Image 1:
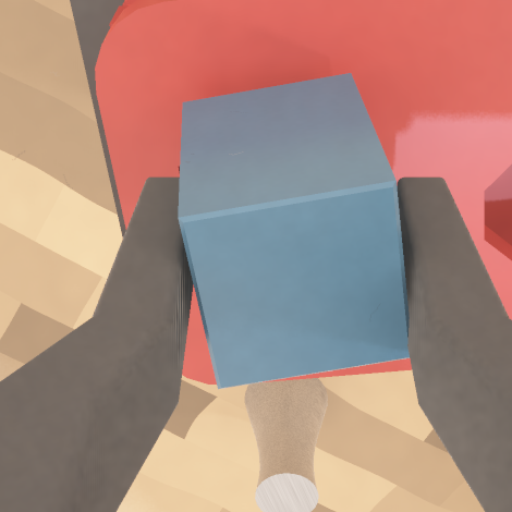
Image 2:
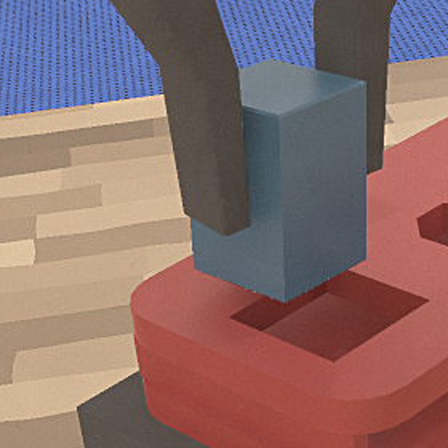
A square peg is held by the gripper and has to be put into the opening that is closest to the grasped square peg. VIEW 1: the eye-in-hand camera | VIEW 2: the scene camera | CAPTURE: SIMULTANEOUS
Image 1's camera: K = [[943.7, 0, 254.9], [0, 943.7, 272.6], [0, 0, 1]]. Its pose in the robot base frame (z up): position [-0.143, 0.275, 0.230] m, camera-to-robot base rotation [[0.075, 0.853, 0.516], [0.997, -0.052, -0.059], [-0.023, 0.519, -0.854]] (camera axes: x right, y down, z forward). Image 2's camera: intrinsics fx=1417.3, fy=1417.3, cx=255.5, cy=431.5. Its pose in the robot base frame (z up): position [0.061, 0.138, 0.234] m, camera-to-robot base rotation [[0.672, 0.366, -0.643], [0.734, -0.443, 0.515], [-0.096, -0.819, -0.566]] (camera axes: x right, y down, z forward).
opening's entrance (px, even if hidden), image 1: (276, 235)
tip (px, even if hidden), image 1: (278, 163)
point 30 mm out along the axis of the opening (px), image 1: (275, 374)
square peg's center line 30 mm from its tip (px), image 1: (301, 292)
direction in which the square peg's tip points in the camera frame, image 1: [-0.05, -0.51, 0.86]
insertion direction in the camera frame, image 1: [0.02, -0.52, 0.85]
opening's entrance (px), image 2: (328, 308)
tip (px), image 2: (280, 266)
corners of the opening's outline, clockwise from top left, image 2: (227, 317), (324, 261), (430, 300), (333, 362)
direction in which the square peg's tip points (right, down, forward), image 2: [0.04, 0.85, 0.52]
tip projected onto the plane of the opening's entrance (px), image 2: (282, 283)
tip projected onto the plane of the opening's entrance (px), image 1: (278, 152)

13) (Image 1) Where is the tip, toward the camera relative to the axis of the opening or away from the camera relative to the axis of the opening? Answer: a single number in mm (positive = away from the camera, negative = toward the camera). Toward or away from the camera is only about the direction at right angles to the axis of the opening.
-11.9

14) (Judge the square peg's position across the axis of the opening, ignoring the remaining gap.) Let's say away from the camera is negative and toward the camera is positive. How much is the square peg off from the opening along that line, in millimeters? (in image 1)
+11.9 mm

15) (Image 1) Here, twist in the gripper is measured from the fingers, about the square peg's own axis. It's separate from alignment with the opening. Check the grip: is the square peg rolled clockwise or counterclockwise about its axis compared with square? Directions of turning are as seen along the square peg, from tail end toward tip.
counterclockwise

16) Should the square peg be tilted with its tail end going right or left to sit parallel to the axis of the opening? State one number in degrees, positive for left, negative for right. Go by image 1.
4

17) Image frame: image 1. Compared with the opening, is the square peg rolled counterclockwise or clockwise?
counterclockwise

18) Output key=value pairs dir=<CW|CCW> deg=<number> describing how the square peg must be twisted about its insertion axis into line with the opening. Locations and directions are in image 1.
dir=CW deg=2

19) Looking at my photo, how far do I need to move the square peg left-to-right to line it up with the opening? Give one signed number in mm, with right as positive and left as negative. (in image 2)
+7.2 mm

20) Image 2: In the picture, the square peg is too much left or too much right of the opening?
Too much left
